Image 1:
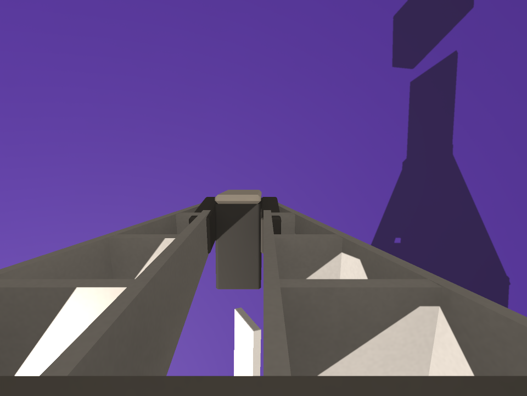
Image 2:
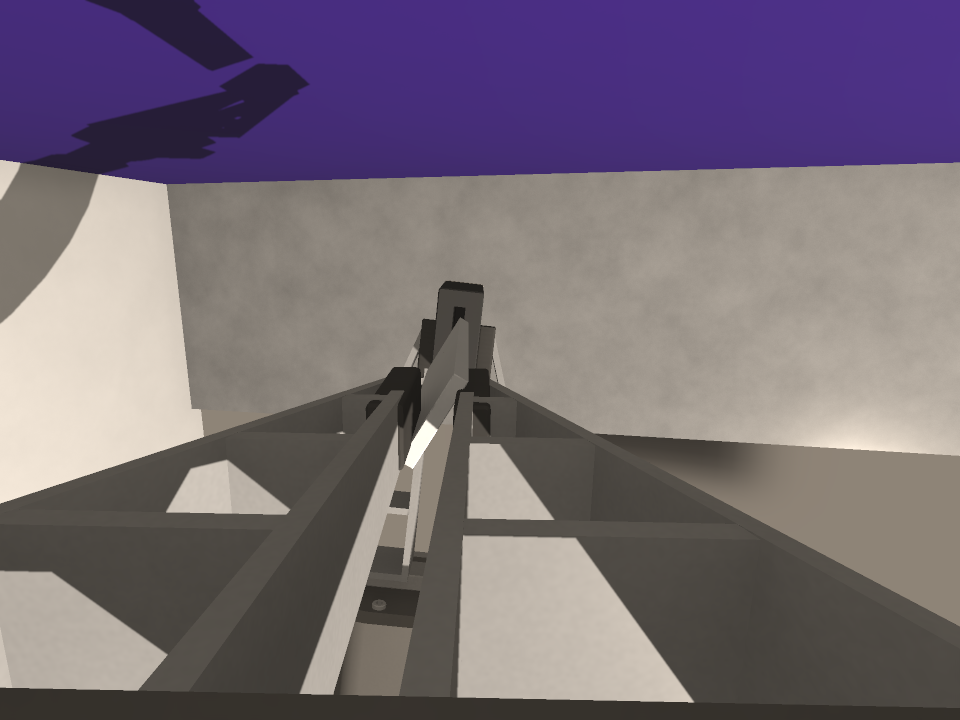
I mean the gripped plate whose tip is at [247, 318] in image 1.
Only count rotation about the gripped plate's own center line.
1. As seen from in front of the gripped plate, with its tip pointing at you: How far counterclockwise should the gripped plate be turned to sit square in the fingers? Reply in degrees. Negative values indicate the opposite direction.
-31
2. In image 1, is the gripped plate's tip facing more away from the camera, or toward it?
toward
